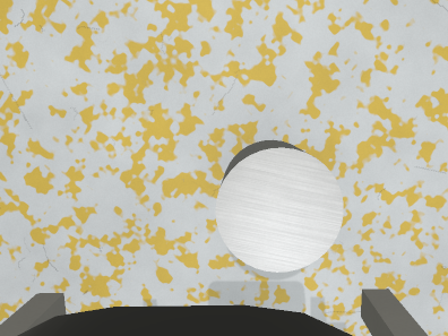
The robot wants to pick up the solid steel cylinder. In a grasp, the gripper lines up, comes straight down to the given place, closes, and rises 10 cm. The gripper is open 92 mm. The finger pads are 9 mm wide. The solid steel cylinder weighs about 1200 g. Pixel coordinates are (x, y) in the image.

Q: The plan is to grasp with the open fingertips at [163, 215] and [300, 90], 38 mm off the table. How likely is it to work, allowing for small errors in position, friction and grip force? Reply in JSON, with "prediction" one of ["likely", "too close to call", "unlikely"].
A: {"prediction": "unlikely"}
